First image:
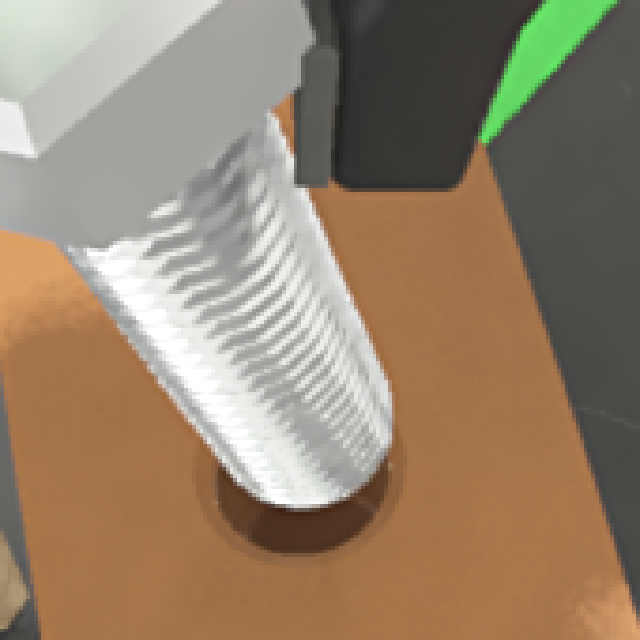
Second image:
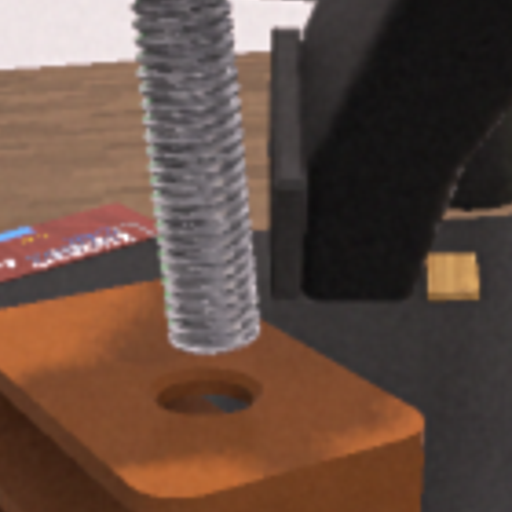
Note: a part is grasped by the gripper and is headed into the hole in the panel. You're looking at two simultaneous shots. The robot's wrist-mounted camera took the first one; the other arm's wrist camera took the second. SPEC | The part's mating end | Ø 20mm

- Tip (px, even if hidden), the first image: [308, 425]
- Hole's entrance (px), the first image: [299, 466]
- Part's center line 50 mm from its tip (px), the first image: [194, 231]
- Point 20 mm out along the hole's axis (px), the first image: [284, 397]
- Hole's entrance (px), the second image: [205, 390]
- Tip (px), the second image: [214, 334]
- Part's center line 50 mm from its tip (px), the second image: [191, 109]
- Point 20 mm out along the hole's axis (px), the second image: [205, 303]
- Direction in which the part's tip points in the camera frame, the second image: [0.08, 0.88, 0.46]
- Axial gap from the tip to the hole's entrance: 1.3 cm
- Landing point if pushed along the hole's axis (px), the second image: [214, 390]
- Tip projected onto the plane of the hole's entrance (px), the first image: [315, 468]
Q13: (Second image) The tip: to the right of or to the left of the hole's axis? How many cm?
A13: Right, 0.2 cm
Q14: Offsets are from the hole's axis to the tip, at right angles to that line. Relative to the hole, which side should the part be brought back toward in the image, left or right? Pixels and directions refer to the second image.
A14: Left
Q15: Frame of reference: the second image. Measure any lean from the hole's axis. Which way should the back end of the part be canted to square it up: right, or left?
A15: It should be canted right.
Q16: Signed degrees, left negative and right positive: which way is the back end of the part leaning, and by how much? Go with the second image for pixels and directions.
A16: -5°
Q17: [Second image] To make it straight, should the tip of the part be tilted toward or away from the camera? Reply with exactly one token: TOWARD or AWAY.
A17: TOWARD
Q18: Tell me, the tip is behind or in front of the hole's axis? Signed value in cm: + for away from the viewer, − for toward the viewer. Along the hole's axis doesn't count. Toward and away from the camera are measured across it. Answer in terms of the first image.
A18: -0.1
